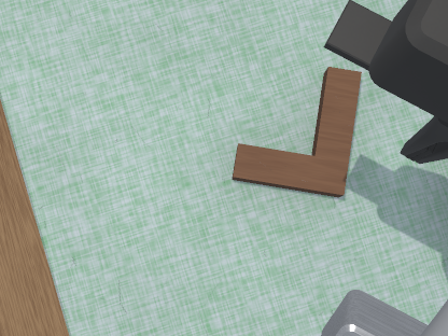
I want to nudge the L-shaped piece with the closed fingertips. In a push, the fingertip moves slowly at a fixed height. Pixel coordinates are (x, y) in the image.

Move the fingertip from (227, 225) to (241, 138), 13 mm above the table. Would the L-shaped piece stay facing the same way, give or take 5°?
No.
